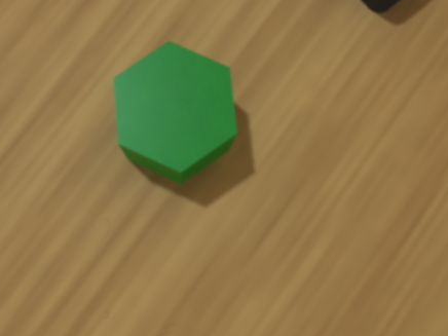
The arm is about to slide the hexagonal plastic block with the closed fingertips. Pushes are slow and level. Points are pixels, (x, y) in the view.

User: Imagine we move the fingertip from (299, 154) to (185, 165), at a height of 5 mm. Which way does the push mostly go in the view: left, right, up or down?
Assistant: left

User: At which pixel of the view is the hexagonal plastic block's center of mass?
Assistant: (175, 116)

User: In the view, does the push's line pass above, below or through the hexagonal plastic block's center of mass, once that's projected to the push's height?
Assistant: Below it

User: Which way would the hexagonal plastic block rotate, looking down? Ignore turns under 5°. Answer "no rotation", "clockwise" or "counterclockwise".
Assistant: clockwise
